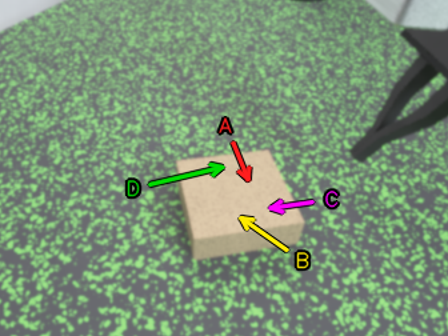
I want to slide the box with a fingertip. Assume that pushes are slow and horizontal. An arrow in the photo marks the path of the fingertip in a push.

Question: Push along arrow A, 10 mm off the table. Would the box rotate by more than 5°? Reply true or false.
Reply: true

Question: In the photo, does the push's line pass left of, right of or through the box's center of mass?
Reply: Right of it

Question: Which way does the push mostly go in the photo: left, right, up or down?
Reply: down

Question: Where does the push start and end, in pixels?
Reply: From (233, 143) to (248, 179)
